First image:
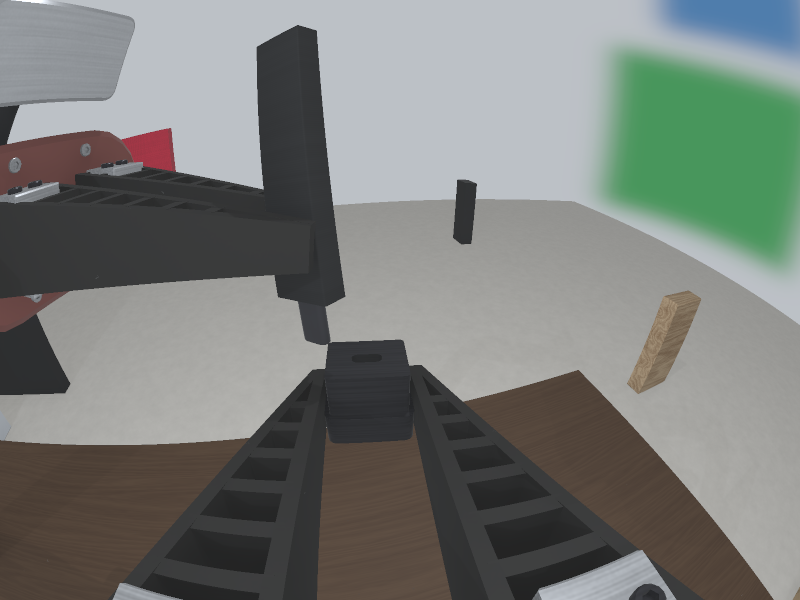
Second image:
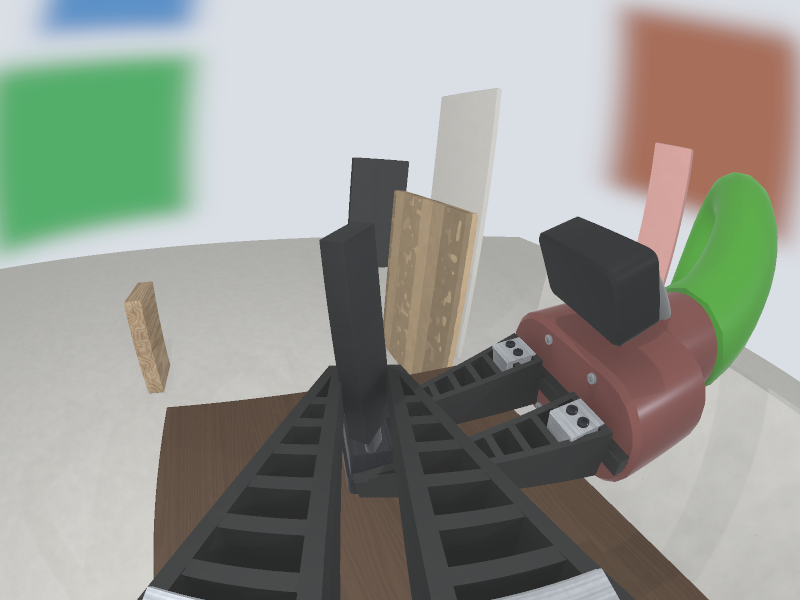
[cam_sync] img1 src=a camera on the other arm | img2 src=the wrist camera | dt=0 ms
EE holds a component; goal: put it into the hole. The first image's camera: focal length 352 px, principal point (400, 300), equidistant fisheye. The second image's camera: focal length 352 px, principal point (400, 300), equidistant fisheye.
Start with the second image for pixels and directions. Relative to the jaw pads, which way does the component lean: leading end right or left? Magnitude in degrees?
4.4° right

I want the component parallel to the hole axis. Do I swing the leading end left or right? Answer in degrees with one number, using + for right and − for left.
-5.2

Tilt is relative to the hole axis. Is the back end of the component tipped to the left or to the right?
left

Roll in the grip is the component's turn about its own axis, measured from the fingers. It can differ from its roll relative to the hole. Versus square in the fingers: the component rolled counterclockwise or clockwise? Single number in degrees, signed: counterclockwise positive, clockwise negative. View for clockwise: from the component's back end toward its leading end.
-28.9

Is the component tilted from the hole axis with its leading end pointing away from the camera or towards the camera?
away

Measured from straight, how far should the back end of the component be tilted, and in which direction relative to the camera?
4.9°, away from the camera

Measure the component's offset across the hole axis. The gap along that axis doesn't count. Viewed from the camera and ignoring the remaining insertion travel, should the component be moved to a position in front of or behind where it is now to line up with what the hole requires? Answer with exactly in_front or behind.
behind

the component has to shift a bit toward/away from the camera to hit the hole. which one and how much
away, 12.8 mm

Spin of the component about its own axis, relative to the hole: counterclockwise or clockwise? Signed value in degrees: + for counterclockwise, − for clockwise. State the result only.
-37.2

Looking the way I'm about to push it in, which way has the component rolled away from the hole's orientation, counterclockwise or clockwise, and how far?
Clockwise, 37.2°.

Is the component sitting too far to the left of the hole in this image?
No
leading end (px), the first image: (317, 340)
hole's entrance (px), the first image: (366, 358)
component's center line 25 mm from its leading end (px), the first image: (303, 249)
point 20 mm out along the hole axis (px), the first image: (364, 293)
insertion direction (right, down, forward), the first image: [-0.01, 0.89, 0.45]
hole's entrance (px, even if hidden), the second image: (367, 432)
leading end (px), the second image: (374, 444)
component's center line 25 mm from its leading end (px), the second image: (367, 396)
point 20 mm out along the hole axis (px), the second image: (367, 394)
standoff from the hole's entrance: 6.6 mm
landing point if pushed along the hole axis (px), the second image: (374, 456)
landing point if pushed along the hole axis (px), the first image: (320, 360)
